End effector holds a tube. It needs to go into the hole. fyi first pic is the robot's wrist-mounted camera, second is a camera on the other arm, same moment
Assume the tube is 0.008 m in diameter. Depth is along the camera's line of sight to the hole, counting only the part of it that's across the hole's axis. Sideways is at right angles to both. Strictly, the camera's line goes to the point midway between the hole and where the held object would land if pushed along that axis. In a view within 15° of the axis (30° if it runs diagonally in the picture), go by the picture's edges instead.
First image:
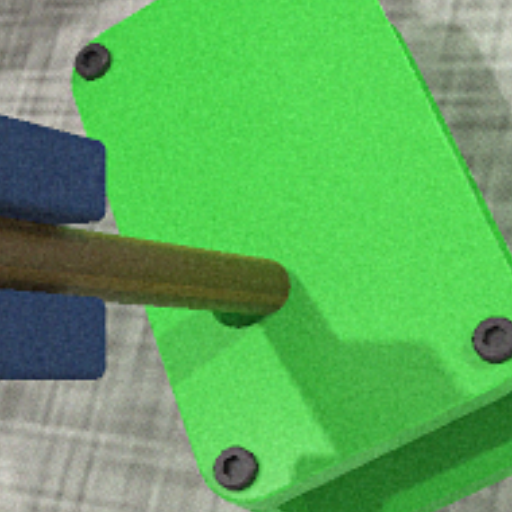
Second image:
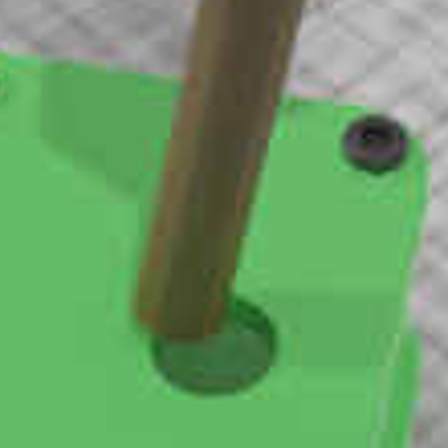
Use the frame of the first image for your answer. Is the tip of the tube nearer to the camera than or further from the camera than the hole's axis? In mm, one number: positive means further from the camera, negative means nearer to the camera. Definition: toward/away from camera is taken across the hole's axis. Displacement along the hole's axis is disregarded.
-3

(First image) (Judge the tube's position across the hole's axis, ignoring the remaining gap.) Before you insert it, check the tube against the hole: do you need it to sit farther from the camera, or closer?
Farther

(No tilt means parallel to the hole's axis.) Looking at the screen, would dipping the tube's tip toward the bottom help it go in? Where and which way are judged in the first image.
Yes

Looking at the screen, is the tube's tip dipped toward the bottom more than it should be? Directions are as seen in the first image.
No

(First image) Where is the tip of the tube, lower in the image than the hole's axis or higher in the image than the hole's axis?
higher

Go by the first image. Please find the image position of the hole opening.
[243, 292]

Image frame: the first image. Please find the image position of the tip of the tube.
[264, 286]

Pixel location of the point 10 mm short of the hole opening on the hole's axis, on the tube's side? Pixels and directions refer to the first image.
[214, 265]

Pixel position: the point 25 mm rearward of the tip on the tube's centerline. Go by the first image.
[177, 276]

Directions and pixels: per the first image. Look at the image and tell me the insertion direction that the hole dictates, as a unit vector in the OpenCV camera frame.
[0.41, 0.32, 0.85]

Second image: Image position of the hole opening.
[215, 345]

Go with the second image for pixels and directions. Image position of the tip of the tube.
[178, 312]

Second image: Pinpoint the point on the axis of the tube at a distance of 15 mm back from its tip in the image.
[210, 176]

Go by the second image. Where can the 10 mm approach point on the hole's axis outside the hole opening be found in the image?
[208, 274]

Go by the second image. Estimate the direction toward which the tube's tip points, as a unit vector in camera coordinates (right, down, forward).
[-0.29, 0.71, 0.64]

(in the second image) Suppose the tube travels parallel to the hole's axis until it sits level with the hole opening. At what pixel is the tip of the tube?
[179, 322]

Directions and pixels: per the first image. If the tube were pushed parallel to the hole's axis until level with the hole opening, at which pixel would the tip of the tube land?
[268, 290]

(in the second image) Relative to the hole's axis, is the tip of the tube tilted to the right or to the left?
left

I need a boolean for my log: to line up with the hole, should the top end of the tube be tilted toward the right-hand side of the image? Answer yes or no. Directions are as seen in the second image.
no

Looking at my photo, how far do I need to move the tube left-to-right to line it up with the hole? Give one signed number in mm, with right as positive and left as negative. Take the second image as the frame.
+3 mm

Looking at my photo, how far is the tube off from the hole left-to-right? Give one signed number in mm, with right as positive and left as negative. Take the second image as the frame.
-3 mm
